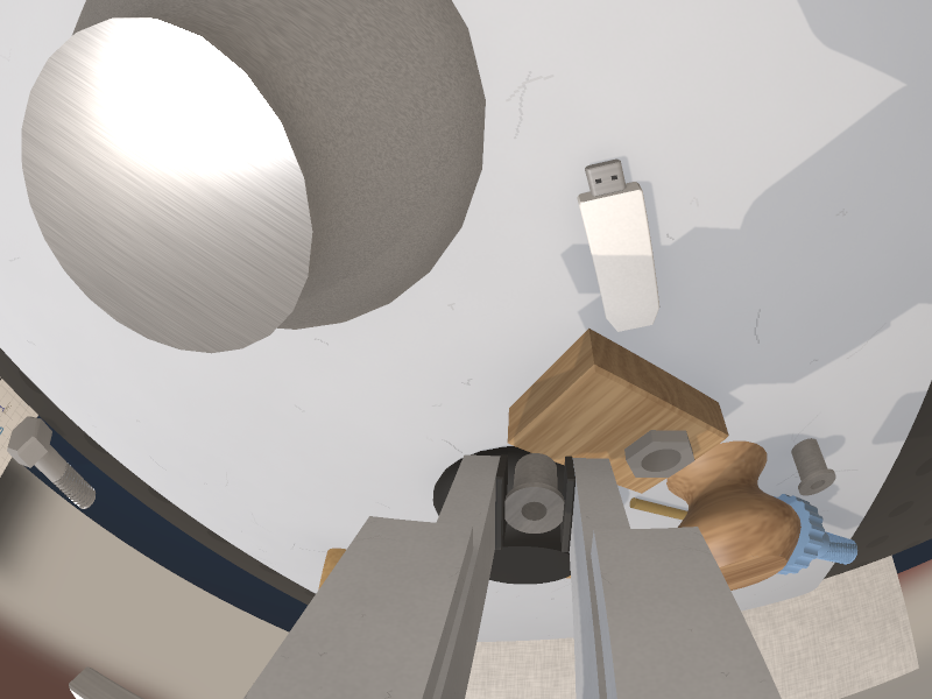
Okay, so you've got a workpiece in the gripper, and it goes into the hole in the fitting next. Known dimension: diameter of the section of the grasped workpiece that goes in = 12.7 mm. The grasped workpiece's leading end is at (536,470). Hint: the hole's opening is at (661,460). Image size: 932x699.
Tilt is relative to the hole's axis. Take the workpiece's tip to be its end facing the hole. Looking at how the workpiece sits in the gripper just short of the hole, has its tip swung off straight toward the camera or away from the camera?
Its tip has swung 21° away from the camera.

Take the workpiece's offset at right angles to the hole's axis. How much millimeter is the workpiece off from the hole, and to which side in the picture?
39.3 mm to the left

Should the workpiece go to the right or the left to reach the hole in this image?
The right
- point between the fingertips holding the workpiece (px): (535,490)
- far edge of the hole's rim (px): (660,471)
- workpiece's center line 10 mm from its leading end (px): (535,490)
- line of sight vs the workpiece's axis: 37 degrees
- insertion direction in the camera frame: [0.09, -0.69, 0.72]
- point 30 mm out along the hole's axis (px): (675,547)
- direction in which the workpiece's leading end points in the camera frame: [0.15, -0.37, 0.92]
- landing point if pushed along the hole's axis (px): (536,458)
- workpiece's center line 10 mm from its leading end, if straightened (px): (535,498)
